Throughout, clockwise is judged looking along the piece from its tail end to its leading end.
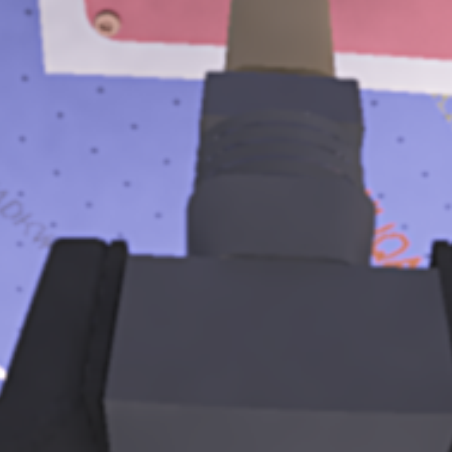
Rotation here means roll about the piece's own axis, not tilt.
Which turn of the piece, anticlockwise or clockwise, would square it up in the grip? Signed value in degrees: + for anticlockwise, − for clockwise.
4
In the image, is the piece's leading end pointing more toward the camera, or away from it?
away
